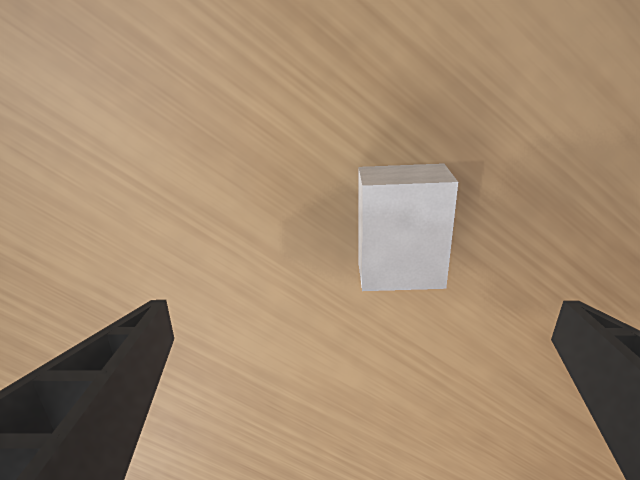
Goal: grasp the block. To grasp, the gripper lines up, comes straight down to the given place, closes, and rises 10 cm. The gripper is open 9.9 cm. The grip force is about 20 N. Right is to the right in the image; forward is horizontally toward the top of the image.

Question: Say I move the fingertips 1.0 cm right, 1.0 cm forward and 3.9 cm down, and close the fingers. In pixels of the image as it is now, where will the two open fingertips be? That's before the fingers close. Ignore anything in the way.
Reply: [234, 218] and [541, 218]

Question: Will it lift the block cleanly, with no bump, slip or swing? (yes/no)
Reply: yes

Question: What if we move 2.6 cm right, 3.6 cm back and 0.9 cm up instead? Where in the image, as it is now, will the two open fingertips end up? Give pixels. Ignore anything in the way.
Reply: [274, 442] and [632, 444]

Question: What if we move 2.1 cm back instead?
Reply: [183, 376] and [537, 378]

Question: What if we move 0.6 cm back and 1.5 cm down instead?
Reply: [189, 304] and [527, 304]

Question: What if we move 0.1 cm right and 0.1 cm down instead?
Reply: [176, 316] and [558, 317]
